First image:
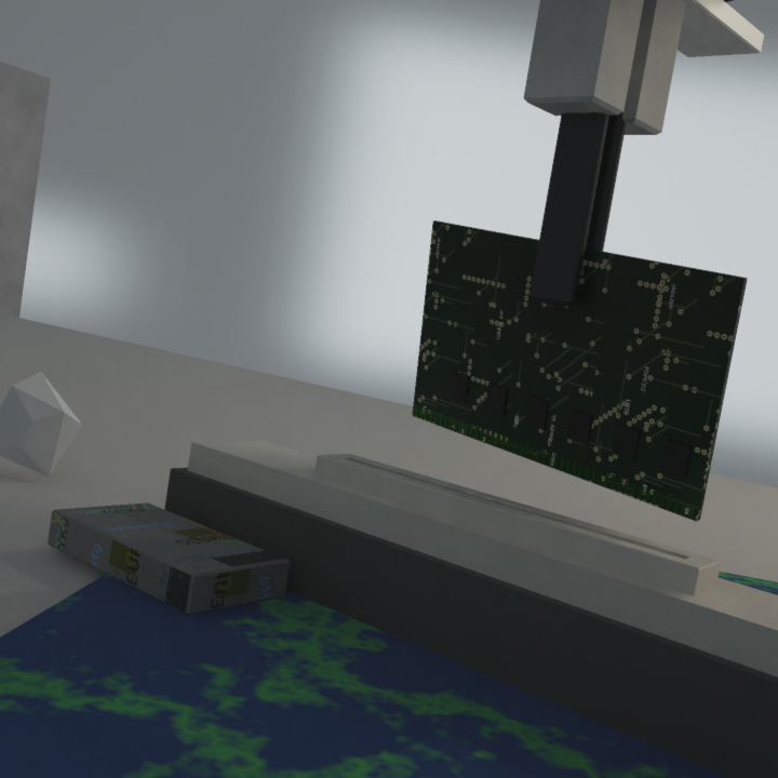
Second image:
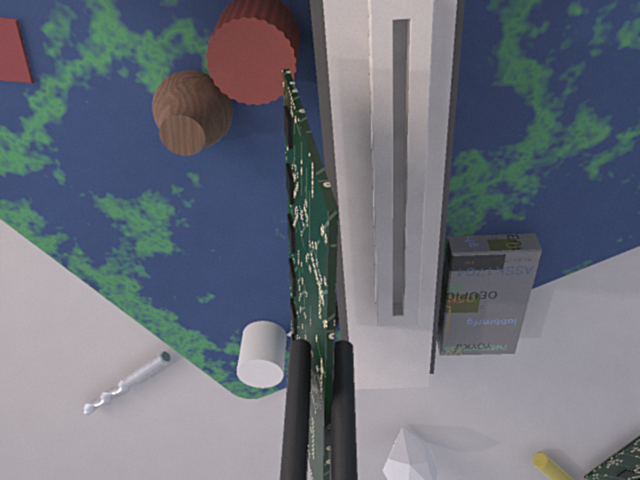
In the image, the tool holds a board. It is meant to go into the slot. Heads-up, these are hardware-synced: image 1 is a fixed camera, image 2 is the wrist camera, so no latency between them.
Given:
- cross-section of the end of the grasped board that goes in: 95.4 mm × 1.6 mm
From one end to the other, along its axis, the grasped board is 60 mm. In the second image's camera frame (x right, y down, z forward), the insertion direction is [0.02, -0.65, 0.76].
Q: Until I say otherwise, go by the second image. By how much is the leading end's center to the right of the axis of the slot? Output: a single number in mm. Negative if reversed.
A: -30
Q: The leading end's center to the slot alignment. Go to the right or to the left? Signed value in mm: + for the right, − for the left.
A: 30
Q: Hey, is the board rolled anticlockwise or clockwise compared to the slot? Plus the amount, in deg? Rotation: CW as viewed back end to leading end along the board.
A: 5 deg clockwise
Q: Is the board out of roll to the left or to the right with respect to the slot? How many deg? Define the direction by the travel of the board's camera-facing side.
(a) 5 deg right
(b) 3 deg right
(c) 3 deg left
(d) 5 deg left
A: a
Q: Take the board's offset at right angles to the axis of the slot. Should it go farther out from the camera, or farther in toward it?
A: Farther in toward the camera, 7 mm.
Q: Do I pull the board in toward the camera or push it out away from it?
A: Pull it in toward the camera, 7 mm.
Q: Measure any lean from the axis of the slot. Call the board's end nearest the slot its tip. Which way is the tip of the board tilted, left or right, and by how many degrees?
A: Left, 11 degrees
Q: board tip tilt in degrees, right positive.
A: -11
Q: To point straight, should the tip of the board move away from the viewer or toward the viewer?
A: toward
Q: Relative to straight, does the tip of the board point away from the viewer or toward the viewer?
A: away
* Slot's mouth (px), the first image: (496, 501)
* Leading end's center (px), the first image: (539, 462)
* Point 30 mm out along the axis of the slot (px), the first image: (517, 383)
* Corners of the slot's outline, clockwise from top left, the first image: (344, 458), (353, 458), (688, 556), (681, 558)
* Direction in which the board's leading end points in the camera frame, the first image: [-0.09, 0.96, 0.27]
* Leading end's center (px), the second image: (290, 238)
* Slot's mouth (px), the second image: (399, 198)
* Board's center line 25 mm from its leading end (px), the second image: (303, 298)
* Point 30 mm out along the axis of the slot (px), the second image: (411, 273)
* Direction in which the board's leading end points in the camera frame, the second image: [-0.16, -0.58, 0.80]
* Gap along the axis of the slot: 8 mm
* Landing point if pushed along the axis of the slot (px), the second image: (292, 221)
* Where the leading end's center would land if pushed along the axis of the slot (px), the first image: (534, 489)
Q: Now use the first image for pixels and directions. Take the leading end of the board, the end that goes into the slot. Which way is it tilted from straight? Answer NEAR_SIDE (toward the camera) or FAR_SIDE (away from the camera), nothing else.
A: FAR_SIDE
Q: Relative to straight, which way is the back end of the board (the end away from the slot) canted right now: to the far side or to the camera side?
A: Camera side
